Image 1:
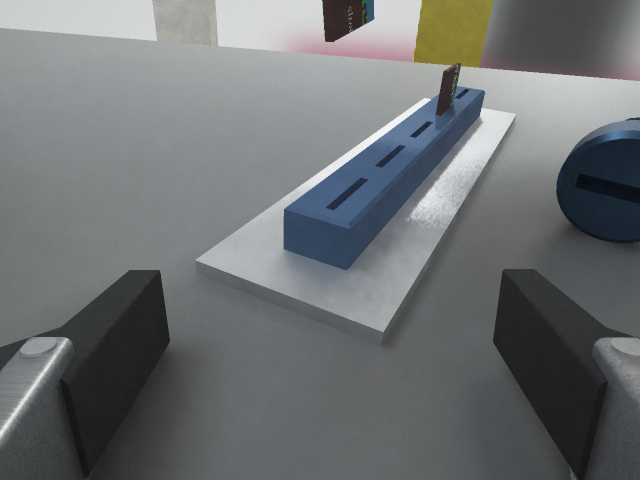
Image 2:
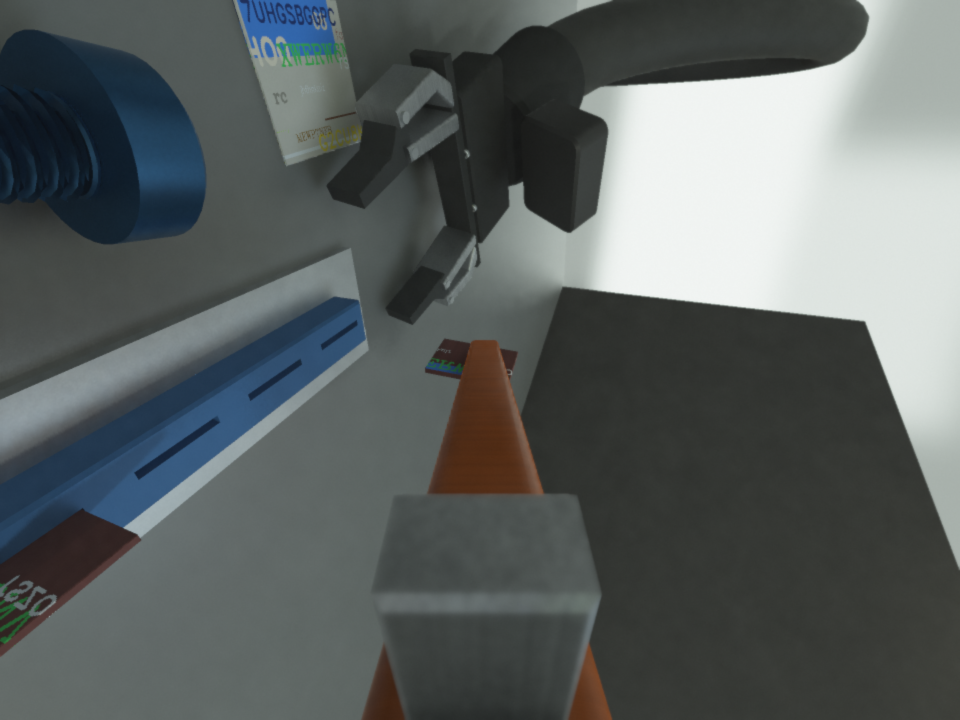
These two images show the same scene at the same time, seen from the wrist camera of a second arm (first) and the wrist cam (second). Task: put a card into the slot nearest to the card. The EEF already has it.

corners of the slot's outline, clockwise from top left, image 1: (325, 207), (360, 177), (368, 179), (333, 210)
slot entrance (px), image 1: (348, 192)
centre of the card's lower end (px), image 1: (351, 30)
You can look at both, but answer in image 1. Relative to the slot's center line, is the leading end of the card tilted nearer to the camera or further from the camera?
further
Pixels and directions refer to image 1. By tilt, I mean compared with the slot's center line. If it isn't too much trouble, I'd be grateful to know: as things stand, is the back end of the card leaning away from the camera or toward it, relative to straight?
Toward
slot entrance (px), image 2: (340, 334)
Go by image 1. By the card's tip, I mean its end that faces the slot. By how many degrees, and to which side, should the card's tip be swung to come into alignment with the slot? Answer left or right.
7 degrees, left
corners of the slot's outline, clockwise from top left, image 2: (320, 344), (356, 319), (357, 325), (322, 350)
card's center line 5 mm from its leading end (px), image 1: (350, 7)
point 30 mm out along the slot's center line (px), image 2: (401, 345)
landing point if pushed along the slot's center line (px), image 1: (338, 192)
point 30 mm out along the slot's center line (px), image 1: (357, 88)
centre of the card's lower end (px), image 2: (434, 354)
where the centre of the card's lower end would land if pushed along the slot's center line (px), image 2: (343, 337)
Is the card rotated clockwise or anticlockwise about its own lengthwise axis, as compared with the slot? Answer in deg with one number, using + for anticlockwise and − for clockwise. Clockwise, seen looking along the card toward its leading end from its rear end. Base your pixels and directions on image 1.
0
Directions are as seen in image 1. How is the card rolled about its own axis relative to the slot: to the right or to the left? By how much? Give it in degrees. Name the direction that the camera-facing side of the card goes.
0°
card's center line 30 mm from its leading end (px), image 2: (508, 368)
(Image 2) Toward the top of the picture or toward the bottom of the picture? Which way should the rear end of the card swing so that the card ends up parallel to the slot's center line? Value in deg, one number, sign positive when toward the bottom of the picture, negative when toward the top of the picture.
0
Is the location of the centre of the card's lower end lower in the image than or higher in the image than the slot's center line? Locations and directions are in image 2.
lower
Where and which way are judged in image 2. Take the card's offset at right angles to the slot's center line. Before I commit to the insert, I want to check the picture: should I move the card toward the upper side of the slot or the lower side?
Move it toward the upper side in the picture.
